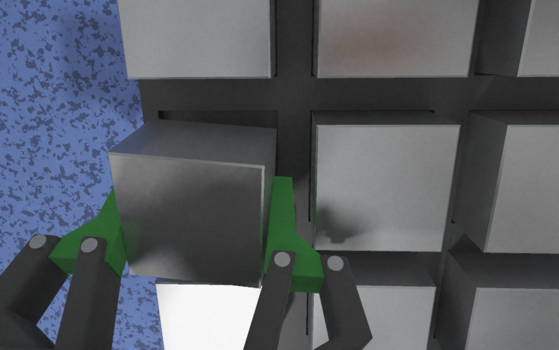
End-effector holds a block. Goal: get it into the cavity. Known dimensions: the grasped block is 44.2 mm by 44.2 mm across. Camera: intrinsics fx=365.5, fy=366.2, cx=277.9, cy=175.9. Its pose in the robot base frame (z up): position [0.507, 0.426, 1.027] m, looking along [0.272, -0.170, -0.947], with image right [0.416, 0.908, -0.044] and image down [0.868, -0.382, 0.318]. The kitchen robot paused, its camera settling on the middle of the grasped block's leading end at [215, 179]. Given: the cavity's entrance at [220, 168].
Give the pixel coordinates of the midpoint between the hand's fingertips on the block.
[209, 182]
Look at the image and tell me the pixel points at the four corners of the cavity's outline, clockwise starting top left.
[157, 110], [277, 110], [278, 221], [170, 220]
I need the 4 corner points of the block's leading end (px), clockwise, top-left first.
[154, 119], [275, 129], [270, 232], [165, 221]
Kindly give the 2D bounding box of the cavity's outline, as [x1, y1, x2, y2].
[157, 110, 278, 221]
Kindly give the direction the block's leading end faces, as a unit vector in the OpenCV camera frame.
[0.11, -0.45, 0.89]
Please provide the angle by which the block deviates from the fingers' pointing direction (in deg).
26°
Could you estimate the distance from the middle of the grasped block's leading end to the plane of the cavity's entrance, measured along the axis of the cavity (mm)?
10.5 mm
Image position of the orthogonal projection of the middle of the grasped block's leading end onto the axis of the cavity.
[215, 176]
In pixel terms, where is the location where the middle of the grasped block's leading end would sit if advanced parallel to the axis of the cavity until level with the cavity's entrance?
[221, 170]
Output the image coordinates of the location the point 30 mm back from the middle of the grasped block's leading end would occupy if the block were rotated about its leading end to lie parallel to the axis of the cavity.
[195, 212]
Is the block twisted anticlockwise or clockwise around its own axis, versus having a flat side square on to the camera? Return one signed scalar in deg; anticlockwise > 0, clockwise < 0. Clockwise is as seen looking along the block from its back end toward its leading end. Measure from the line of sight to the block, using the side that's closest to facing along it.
27
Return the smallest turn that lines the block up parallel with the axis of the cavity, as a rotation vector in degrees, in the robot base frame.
[-7, -6, 0]
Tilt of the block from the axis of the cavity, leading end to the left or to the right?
Right
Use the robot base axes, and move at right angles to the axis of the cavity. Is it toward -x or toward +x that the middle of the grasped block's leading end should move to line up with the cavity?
-x
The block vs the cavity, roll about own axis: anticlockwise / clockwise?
Clockwise
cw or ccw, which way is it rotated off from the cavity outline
cw
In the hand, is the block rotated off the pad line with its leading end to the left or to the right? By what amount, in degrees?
Right, 3°
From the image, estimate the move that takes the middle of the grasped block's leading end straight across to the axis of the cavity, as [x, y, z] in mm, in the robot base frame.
[-1.0, 0.4, 0.0]
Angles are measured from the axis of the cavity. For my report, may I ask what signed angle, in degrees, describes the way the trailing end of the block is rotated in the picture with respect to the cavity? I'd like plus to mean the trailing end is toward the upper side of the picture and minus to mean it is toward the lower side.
-8°
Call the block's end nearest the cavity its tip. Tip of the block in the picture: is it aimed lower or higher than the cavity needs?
higher
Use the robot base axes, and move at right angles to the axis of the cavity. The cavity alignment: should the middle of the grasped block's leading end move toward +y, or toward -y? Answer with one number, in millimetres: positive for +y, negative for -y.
0.4
